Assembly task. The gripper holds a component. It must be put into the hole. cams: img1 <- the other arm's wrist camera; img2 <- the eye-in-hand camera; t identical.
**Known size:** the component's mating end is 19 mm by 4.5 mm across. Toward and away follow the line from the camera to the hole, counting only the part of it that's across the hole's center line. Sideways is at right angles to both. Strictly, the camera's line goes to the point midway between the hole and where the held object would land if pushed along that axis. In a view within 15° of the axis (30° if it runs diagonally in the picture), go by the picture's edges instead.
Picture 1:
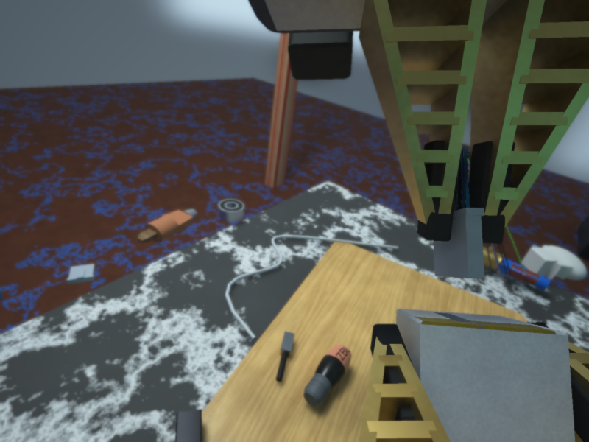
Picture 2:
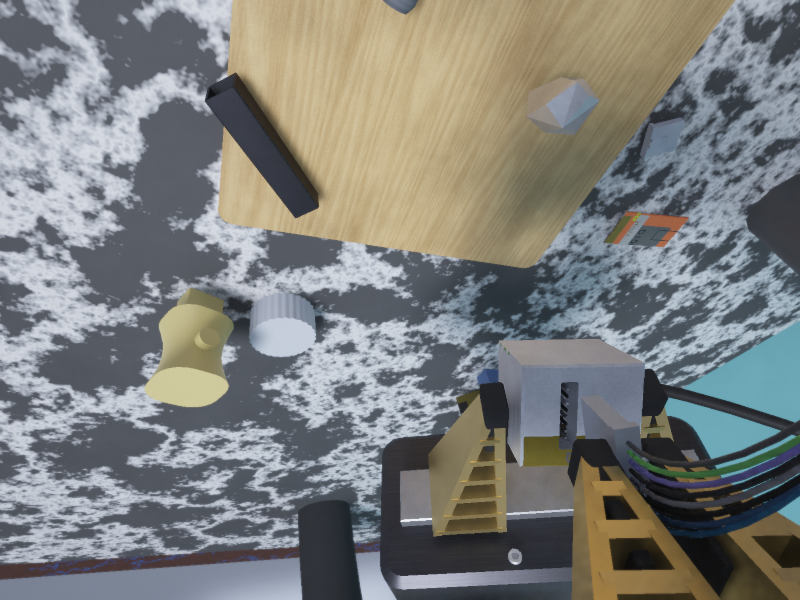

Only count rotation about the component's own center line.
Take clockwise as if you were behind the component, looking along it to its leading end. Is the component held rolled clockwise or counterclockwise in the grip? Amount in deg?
counterclockwise, 9°

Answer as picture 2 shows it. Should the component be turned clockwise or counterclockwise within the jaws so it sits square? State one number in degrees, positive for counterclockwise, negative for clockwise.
-9
